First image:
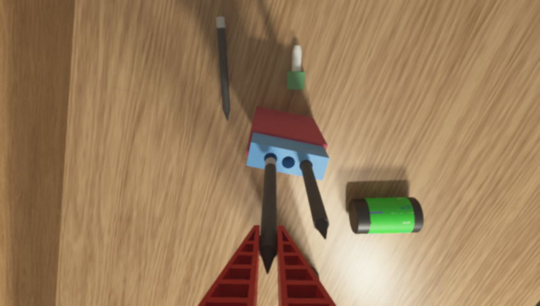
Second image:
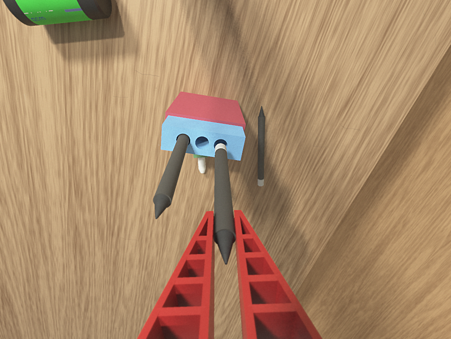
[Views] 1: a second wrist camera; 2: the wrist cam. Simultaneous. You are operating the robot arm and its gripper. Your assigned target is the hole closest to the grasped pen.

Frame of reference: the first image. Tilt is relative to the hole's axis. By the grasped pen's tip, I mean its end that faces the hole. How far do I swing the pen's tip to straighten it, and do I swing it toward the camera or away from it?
3°, away from the camera

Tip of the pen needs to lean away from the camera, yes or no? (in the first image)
Yes
